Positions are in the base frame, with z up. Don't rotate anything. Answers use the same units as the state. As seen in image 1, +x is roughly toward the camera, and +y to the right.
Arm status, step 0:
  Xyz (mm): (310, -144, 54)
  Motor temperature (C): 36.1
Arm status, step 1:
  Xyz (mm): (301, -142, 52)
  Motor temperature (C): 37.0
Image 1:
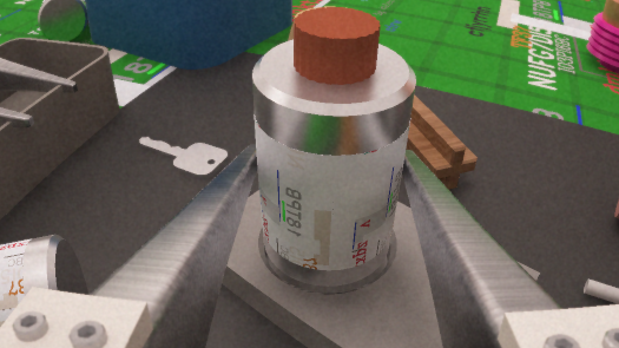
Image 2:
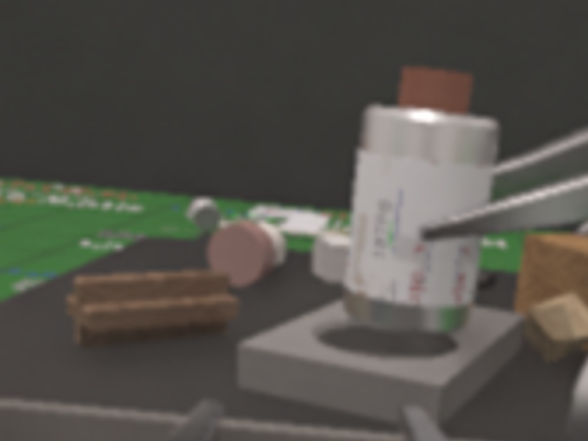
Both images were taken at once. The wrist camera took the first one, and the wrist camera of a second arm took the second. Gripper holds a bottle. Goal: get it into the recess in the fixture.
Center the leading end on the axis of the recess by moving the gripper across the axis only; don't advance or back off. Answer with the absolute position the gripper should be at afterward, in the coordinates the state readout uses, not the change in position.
(295, -141, 52)
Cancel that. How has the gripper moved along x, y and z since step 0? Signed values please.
(-9, 2, -2)
